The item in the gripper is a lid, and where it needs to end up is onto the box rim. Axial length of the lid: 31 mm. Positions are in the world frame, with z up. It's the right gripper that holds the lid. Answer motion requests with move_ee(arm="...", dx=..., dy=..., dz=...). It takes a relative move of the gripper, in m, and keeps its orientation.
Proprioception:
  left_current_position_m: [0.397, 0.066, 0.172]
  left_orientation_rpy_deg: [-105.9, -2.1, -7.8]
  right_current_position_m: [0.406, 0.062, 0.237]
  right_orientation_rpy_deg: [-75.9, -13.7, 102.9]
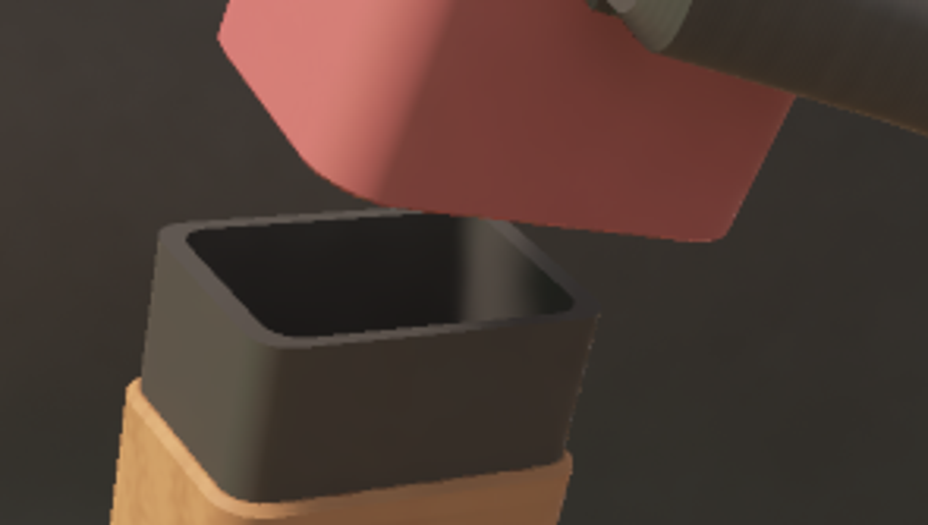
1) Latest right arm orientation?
[-75.9, -13.7, 102.9]
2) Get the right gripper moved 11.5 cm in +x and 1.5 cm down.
move_ee(arm="right", dx=0.115, dy=0.000, dz=-0.015)
